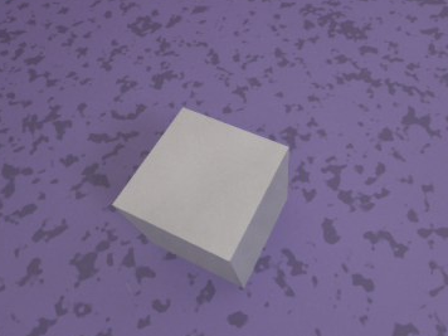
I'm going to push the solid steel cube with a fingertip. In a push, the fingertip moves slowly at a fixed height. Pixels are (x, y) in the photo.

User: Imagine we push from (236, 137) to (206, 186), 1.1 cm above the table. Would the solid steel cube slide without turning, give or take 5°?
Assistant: No.
